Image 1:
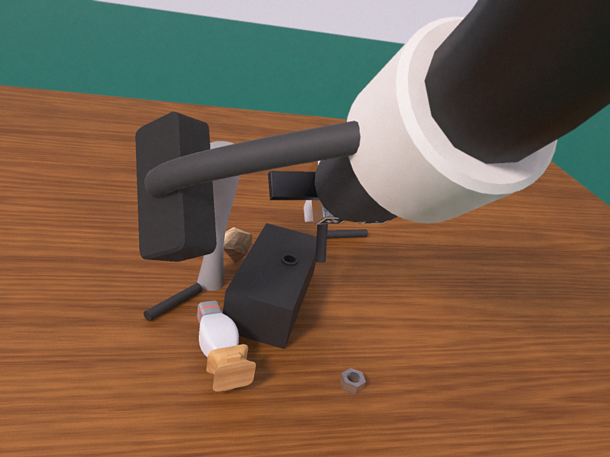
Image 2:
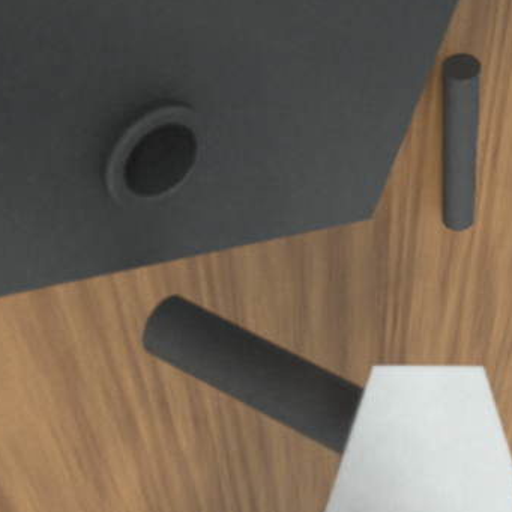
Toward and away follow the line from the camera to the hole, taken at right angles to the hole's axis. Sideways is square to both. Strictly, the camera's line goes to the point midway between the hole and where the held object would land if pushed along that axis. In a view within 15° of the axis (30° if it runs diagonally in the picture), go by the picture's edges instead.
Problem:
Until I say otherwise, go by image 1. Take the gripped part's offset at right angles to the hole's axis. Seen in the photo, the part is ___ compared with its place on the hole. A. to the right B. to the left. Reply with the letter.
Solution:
A
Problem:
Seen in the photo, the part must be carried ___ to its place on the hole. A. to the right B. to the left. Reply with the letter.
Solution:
B
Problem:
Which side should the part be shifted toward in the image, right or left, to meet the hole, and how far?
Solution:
Left, 20.4 mm
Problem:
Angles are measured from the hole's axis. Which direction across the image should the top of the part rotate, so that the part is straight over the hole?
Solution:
Right
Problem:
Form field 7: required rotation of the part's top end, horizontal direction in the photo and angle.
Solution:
Right, 8°
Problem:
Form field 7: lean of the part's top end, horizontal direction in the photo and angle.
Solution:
Left, 8°
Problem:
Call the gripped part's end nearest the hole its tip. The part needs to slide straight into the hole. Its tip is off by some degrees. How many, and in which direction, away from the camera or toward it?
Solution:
13 degrees, toward the camera.
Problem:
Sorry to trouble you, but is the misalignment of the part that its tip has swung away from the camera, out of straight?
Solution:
No
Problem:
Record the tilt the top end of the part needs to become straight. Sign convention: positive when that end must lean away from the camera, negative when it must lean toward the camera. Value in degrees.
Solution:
-13°
